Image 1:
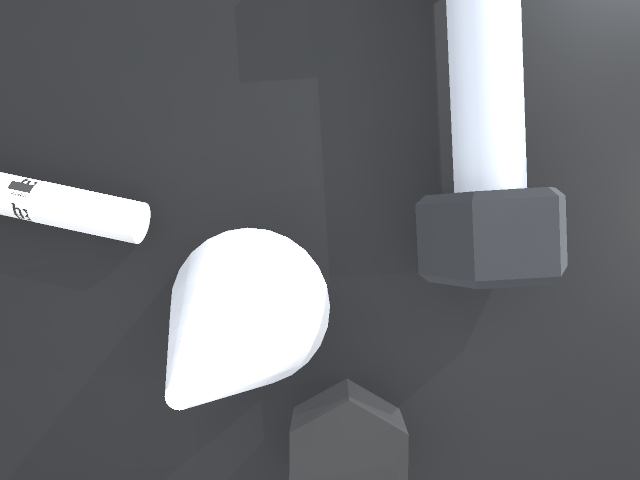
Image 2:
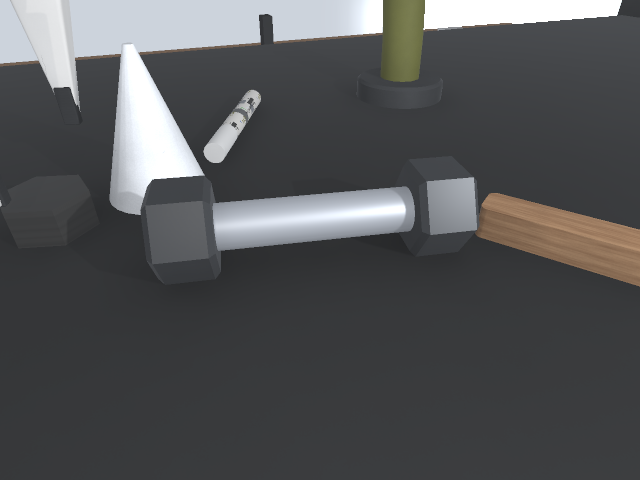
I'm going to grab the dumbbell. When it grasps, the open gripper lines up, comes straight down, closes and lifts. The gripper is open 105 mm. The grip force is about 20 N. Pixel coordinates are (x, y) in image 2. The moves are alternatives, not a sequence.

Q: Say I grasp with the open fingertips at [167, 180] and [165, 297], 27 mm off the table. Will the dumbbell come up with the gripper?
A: No

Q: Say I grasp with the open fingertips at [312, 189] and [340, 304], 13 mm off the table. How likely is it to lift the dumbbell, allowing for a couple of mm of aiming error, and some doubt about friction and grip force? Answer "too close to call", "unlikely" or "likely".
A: likely

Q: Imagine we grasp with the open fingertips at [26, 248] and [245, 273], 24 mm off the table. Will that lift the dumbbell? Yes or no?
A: No

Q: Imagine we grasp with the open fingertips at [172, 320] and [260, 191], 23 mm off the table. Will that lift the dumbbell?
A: No.

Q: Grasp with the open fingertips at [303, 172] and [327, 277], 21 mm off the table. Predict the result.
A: It's held firmly, and lifts cleanly.

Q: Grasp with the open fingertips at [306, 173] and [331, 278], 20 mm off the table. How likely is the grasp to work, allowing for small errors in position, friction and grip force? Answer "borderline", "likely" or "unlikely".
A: likely
